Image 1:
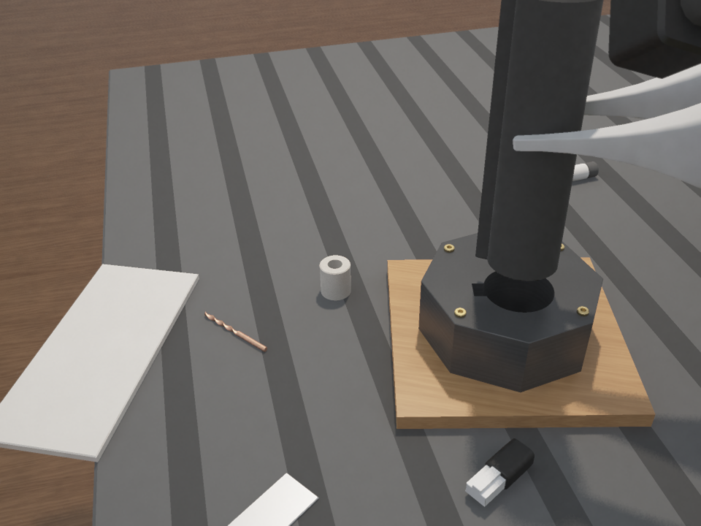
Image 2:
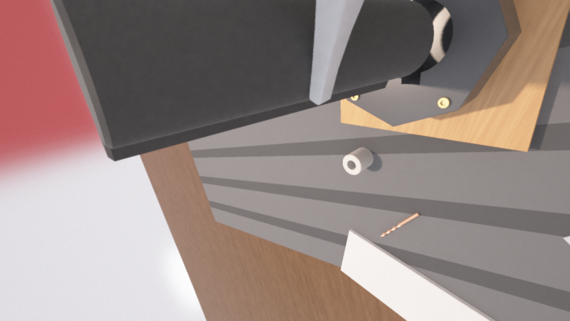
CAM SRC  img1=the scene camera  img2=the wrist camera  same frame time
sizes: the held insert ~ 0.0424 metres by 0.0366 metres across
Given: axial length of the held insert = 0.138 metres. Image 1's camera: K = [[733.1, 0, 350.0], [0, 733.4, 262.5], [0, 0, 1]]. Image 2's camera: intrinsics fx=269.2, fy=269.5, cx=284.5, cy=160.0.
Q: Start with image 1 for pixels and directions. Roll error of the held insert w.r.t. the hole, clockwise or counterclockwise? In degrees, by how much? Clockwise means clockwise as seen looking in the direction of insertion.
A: Clockwise, 24°

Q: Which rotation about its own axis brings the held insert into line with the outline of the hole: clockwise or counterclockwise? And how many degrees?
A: Counterclockwise, 24°

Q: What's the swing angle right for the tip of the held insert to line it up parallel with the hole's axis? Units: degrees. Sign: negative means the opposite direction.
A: -1

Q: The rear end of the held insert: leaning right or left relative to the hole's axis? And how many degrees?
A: Left, 1°

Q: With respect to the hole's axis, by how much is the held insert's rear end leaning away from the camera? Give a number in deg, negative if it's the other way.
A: 6
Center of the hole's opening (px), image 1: (518, 289)
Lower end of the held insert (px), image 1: (522, 263)
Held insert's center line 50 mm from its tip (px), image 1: (534, 177)
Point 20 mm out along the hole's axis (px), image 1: (523, 259)
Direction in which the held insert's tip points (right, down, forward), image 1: [0.00, 0.85, 0.53]
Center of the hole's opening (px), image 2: (414, 38)
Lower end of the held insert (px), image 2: (398, 40)
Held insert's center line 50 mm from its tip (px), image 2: (332, 48)
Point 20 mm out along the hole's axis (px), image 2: (398, 40)
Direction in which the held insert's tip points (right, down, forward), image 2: [0.78, -0.30, 0.55]
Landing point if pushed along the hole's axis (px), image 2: (412, 38)
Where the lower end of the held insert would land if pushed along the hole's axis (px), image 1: (518, 287)

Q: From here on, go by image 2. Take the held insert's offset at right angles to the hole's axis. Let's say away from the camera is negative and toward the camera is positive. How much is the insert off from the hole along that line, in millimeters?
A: -1 mm

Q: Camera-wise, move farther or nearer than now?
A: Nearer
